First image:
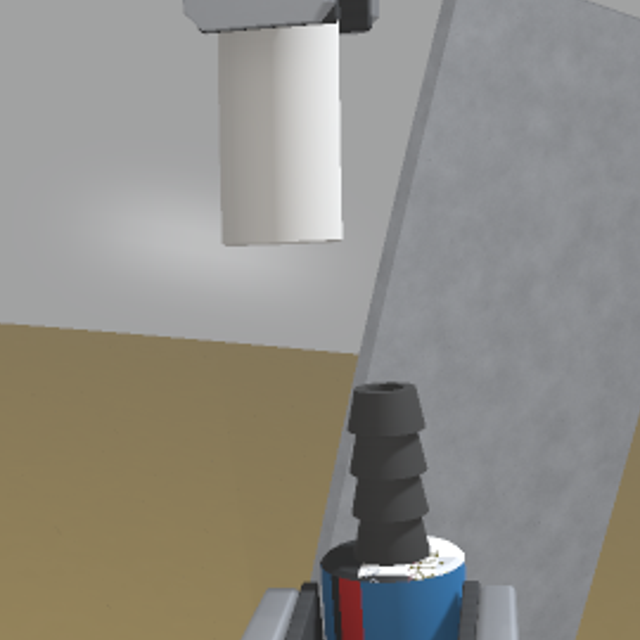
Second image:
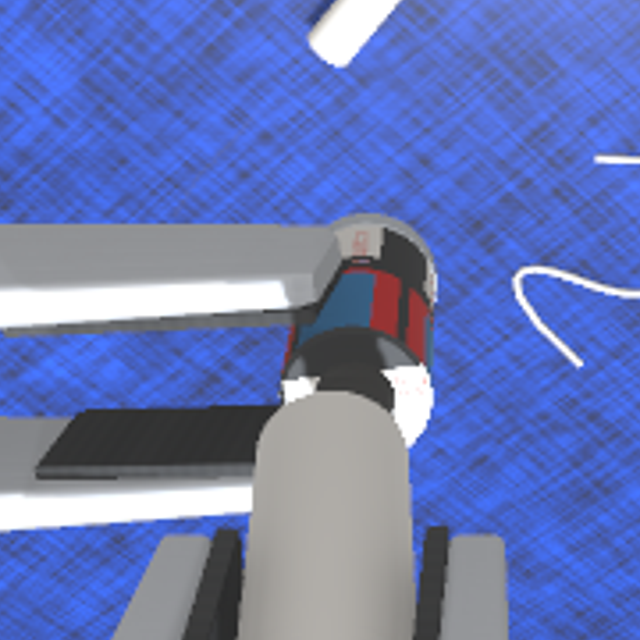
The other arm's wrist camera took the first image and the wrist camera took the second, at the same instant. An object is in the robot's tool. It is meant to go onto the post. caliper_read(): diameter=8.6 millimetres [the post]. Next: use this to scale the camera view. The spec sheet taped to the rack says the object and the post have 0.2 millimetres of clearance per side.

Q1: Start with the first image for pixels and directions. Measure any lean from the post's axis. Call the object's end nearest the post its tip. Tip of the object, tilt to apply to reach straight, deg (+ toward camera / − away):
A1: -2°

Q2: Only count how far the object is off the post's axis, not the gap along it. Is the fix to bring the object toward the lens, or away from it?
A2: Toward the lens, 3.0 mm.

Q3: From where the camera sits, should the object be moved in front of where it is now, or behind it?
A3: in front

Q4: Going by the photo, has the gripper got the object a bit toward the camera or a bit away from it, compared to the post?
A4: A bit away from the camera, 3.0 mm.

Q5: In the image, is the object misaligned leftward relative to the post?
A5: Yes

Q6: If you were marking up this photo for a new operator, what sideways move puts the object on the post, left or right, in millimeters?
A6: Right, 10.4 mm
